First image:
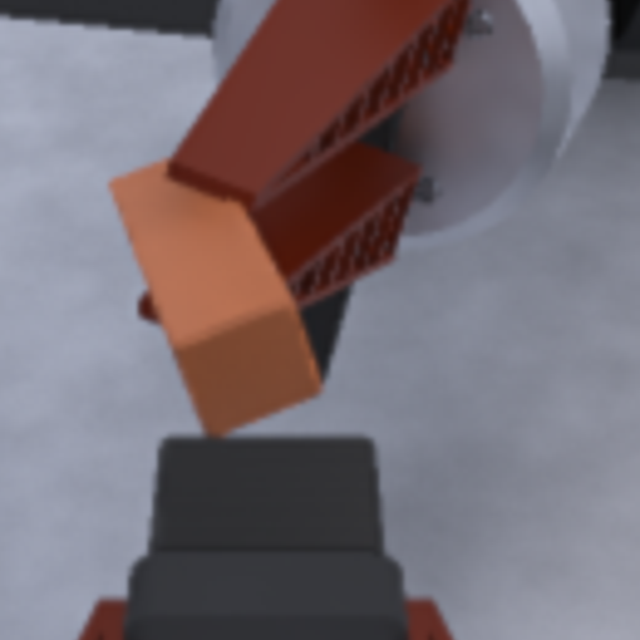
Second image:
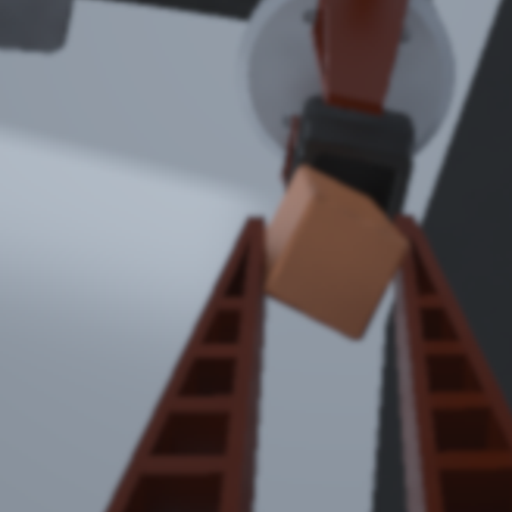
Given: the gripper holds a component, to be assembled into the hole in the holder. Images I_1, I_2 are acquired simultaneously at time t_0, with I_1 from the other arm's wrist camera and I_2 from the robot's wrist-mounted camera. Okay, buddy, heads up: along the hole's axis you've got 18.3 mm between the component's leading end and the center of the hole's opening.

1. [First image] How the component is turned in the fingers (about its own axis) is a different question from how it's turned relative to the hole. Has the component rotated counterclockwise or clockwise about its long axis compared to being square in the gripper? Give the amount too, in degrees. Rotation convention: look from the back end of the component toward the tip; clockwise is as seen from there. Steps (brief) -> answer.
Across its tip, its midline runs from [195, 395] to [304, 351]
Square in the fingers, that would run from [193, 371] to [305, 374]
So it's rolled about 28° clockwise
Answer: Clockwise, 28°
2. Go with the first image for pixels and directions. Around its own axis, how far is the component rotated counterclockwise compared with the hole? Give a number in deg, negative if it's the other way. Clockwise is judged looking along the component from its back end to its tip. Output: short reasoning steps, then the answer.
Across its tip, its midline runs from [195, 395] to [304, 351]
Matched to the hole, that would run from [192, 381] to [306, 364]
So it's rolled about 16° clockwise
Answer: -16
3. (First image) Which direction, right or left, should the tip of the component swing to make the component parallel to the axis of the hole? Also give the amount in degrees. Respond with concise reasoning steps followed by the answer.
Tip at [250, 372]
30 mm back along its center line: [196, 253]
If it were straight, that would be at [253, 241]
The difference has a component of 57.1 px left
At about 7.29 px/mm, that's 57.1 / 7.29 = 7.8 mm
Its back end leans asin(7.8 / 30) = 15° that way, so its tip points right
Answer: Left, 15°
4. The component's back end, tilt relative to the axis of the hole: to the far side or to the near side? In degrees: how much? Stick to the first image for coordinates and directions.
Far side, 3°
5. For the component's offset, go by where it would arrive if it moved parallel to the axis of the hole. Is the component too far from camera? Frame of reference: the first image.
No
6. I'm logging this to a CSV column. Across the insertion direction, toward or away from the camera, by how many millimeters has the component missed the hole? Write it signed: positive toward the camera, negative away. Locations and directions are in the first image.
6.1
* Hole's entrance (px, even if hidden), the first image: [267, 516]
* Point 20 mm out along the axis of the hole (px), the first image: [267, 404]
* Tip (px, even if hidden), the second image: [318, 220]
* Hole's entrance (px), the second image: [348, 200]
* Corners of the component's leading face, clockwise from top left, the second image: [302, 169], [368, 203], [333, 272], [266, 237]
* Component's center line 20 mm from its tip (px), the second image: [325, 238]
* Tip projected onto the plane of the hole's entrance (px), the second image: [321, 185]
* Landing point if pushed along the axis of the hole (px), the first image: [247, 473]
